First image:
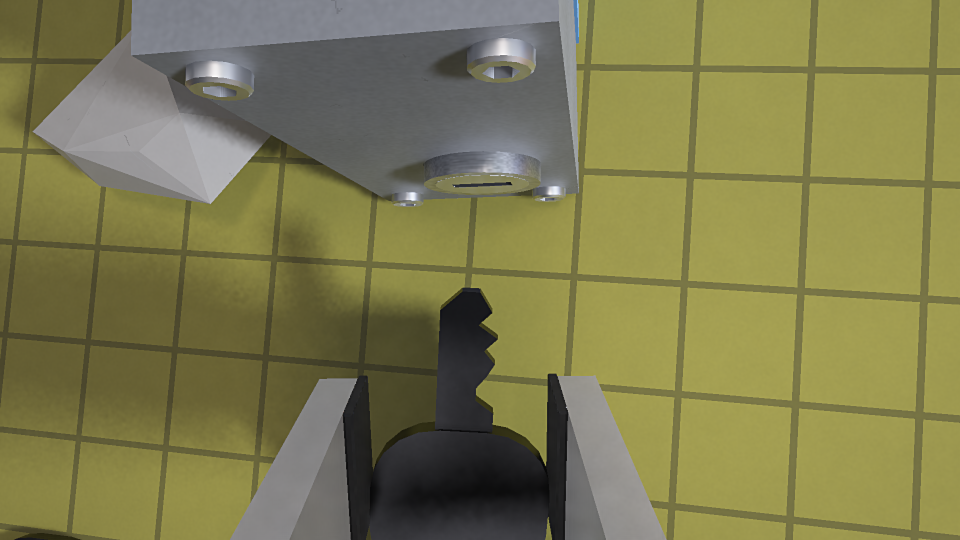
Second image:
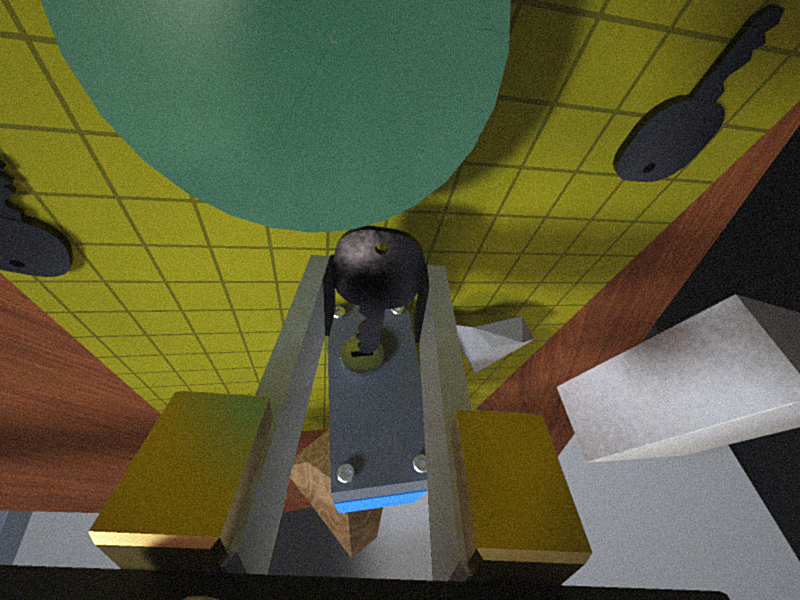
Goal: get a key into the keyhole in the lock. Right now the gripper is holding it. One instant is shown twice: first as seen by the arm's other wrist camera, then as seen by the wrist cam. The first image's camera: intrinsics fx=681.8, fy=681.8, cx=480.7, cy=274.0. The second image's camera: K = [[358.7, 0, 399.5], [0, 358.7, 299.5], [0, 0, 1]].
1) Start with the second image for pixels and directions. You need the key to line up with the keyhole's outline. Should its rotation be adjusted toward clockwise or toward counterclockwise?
It should be adjusted toward counterclockwise.

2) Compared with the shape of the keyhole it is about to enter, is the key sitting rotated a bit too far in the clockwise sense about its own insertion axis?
Yes

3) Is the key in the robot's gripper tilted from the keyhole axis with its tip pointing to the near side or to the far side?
near side

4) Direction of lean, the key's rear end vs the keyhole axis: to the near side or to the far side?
far side

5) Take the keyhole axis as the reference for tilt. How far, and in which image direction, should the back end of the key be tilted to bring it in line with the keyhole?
5.1° to the left

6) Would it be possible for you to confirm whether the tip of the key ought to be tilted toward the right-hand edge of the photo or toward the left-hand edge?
It ought to be tilted toward the right-hand edge.

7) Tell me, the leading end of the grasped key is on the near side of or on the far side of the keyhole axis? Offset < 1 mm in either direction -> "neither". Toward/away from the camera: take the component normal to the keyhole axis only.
near side

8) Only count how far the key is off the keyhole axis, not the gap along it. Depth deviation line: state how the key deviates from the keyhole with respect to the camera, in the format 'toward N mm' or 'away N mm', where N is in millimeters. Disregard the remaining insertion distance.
toward 7.4 mm

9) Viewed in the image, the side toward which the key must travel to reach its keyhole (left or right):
Left

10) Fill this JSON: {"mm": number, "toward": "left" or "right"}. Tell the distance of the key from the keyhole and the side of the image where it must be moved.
{"mm": 1.3, "toward": "left"}
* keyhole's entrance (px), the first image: [482, 184]
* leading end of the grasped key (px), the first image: [471, 289]
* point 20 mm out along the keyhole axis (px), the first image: [483, 311]
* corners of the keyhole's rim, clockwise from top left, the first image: [451, 184], [510, 181], [512, 184], [455, 187]
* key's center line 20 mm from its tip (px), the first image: [464, 415]
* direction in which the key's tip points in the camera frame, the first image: [0.06, -0.96, -0.26]
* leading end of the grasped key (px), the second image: [365, 351]
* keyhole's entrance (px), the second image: [362, 353]
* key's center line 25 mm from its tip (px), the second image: [373, 297]
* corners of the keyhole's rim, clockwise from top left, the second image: [351, 351], [372, 349], [373, 355], [351, 357]
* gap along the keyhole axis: 16.9 mm
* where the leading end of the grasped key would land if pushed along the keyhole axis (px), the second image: [364, 369]
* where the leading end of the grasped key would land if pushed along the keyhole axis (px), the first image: [470, 175]
